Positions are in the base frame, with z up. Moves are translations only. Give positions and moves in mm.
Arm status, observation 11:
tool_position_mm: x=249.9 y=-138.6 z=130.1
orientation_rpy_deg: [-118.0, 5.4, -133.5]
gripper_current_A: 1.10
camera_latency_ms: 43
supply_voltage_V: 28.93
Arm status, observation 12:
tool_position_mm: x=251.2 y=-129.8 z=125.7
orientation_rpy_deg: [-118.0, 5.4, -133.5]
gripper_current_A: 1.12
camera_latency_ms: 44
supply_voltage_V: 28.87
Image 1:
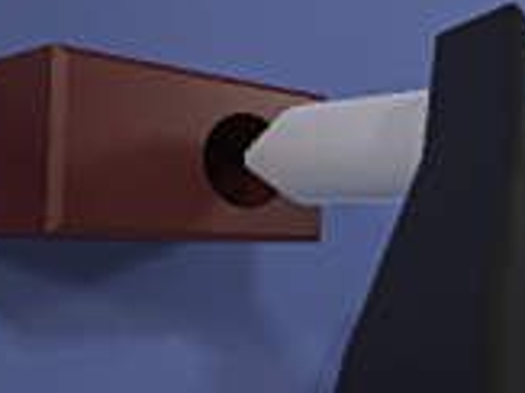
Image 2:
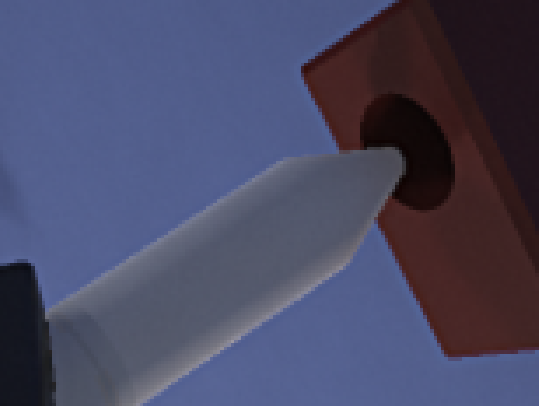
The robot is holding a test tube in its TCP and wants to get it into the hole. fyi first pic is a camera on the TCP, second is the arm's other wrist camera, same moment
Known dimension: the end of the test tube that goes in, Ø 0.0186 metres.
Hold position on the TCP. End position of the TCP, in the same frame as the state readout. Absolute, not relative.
x=251.2 y=-129.8 z=125.7
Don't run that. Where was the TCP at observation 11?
x=249.9 y=-138.6 z=130.1
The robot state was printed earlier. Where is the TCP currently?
x=251.2 y=-129.8 z=125.7
